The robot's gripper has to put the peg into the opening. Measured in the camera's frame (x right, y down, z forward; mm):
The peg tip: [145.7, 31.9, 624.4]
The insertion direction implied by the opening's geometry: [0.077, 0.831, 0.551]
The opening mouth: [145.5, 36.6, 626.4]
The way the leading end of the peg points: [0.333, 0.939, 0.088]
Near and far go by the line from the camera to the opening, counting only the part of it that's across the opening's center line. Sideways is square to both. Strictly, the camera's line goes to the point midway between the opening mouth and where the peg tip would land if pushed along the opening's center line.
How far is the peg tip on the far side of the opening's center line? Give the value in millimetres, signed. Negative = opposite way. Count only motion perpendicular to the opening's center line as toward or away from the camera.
1.1

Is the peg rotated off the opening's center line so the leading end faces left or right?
right

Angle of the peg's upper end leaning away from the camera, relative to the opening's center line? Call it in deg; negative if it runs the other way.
24
